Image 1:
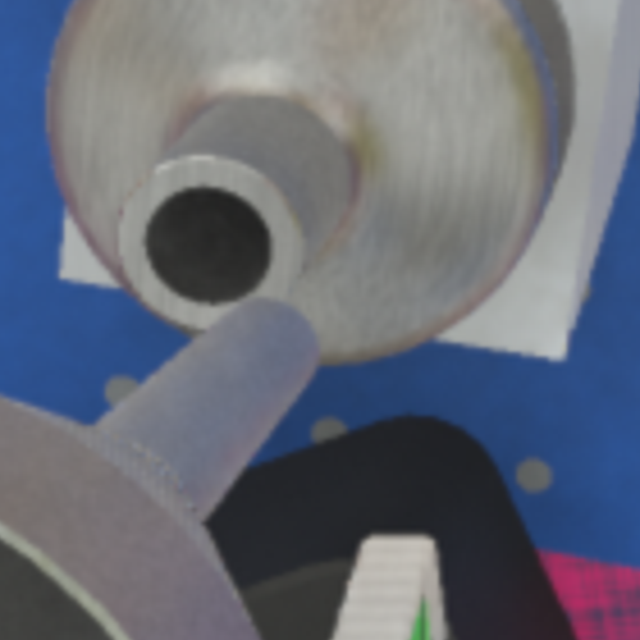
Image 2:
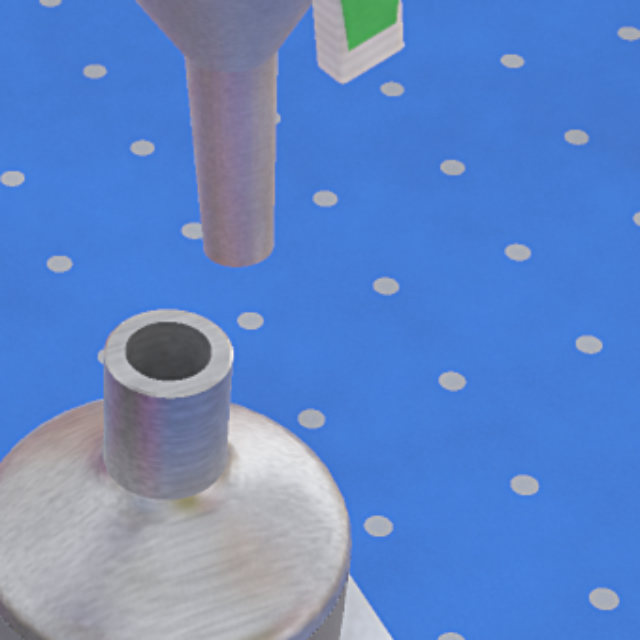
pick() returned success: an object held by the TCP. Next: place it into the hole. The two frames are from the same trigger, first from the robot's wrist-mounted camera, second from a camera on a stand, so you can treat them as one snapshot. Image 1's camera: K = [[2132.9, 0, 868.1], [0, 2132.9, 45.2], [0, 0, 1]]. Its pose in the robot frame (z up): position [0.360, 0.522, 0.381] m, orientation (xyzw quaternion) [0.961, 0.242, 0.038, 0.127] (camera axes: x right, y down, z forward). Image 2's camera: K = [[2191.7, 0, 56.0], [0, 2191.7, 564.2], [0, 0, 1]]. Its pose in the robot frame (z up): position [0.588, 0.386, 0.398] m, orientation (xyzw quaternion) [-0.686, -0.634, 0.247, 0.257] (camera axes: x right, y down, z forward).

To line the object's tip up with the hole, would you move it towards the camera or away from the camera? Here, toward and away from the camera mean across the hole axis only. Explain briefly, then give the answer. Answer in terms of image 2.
Image 2: leading end at (238, 246), hole at (168, 350)
Image 1: leading end at (268, 346), hole at (208, 246)
Let g be the gap along the axis, d the offset away from image 2's camera, and s the offset to the right in image 2
s ≈ 9.6 mm
In image 2 it looks 14.9 mm out along the axis: 0.74 g + 0.68 d - 0.01 s = 14.9
In image 1 it looks 10.0 mm across the axis (right is positive): -1.0 d - 0.06 s = 10.0
Solving: g = 30.0 mm, d = -10.6 mm
Answer: away
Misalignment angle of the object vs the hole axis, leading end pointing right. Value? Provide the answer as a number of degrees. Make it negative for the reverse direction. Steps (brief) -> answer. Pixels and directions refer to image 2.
Leading end at (238, 246)
30 mm back along its center line: (231, 57)
If it were straight, that would be at (249, 69)
The difference has a component of 18.6 px left
At about 7.64 px/mm, that's 18.6 / 7.64 = 2.4 mm
Its back end leans asin(2.4 / 30) = 5° that way, so its leading end points right
Answer: 5
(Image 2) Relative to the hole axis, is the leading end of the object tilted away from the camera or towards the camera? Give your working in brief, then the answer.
If it were straight, the object would be seen about 50° from end-on
It's seen about 55° from end-on
Its back end leans 55 - 50 = 5° away from the camera, so its leading end points towards the camera
Answer: towards
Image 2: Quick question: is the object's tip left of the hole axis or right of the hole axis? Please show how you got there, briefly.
Leading end at (238, 246), hole at (168, 350)
Gap along the axis ≈ 30.2 mm
Pushed straight in, it lands at (228, 401)
Its miss has a component of 62.7 px right
Scale that way ≈ 6.55 px/mm
Offset = 62.7 / 6.55 = 9.6 mm
Answer: right
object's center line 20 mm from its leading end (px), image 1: (177, 442)
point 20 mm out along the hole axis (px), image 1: (150, 318)
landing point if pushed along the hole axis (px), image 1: (341, 234)
